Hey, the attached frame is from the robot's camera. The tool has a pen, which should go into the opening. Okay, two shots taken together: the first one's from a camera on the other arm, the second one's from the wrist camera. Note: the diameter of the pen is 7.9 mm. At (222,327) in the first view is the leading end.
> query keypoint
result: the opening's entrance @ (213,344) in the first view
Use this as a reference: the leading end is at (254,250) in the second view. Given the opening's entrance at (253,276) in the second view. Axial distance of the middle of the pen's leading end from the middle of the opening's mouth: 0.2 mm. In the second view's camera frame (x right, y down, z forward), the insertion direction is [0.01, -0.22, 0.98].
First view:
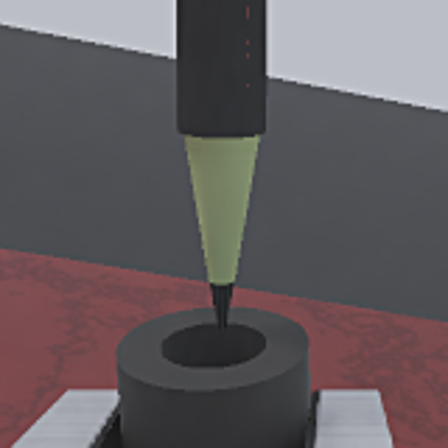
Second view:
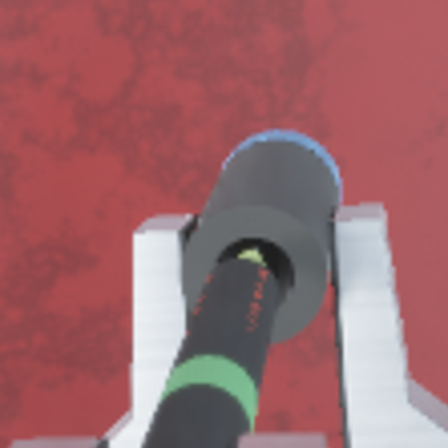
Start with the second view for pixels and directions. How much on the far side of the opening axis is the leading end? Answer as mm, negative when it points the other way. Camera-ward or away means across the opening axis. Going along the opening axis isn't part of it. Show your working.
The second view: leading end at (254,250), opening at (253,276)
The first view: leading end at (222,327), opening at (213,344)
Let g be the gap along the axis, d the offset away from the second view's camera, and s the offset to the right in the second view
s ≈ -0.9 mm
In the second view it looks -2.9 mm out along the axis: 0.33 g + 0.94 d + 0.01 s = -2.9
In the first view it looks 1.5 mm out along the axis: 0.91 g - 0.37 d - 0.22 s = 1.5
Solving: g = 0.2 mm, d = -3.1 mm
So: -3.1
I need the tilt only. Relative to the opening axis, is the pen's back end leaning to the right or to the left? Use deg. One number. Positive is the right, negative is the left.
0
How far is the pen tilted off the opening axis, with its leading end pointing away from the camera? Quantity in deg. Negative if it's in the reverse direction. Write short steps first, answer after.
If it were straight, the pen would be seen about 18° from end-on
It's seen about 15° from end-on
Its back end leans 18 - 15 = 3° nearer to the camera, so its leading end points further from the camera
So: 3
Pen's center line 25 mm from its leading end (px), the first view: (222,60)
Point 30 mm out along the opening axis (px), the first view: (199,11)
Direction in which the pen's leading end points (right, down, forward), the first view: [-0.03, 0.98, 0.22]
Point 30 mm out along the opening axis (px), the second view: (223,375)
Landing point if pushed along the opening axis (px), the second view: (254,249)
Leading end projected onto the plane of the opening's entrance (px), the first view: (222,329)
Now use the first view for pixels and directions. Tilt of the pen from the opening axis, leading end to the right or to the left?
Left
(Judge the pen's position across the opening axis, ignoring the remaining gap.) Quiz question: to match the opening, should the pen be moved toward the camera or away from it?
Toward it
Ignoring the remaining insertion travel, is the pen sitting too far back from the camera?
Yes.
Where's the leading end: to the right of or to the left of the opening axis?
Right
